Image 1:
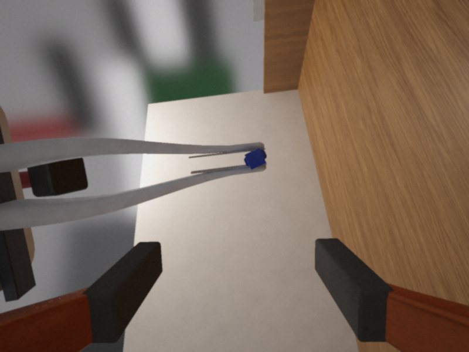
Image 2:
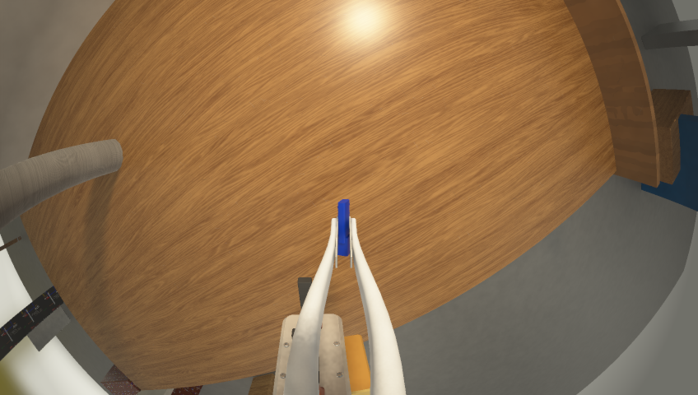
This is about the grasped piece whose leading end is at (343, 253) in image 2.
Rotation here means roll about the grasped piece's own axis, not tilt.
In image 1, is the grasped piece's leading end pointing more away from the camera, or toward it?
toward

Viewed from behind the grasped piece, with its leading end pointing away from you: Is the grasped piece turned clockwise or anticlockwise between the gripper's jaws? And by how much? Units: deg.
clockwise, 19°

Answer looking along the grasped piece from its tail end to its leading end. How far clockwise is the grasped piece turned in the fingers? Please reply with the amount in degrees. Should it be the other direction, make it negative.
19

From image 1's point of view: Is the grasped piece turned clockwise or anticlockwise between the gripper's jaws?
anticlockwise

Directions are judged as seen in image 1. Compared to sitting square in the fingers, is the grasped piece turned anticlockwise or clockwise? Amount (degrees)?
anticlockwise, 19°
